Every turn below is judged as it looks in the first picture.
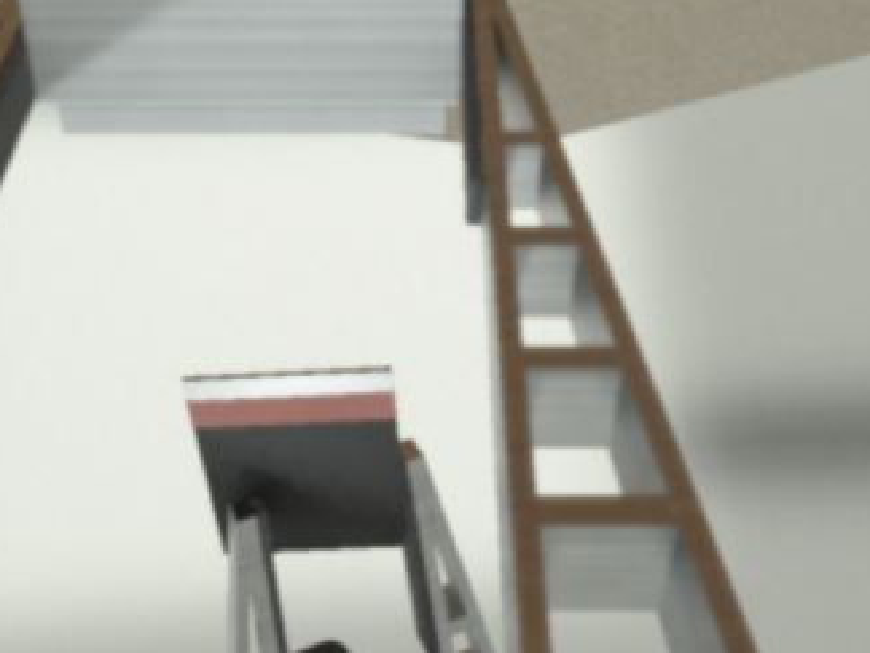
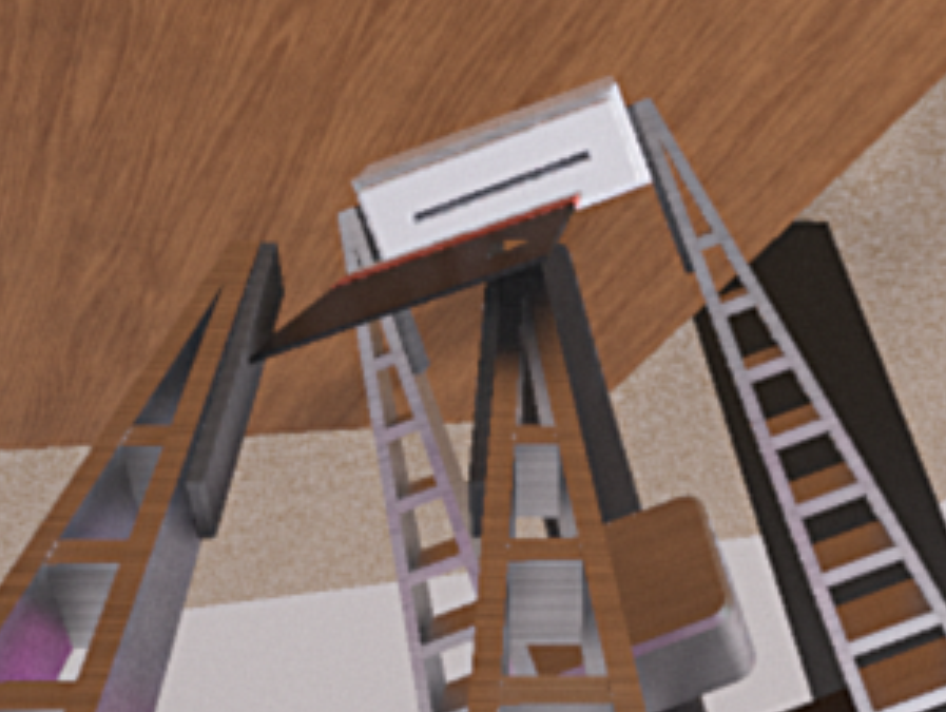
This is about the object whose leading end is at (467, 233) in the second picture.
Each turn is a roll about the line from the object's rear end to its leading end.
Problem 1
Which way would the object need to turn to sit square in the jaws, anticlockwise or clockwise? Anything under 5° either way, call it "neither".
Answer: anticlockwise
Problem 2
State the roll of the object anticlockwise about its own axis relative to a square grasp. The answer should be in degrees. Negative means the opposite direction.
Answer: -20
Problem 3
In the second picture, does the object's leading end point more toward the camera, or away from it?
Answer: away
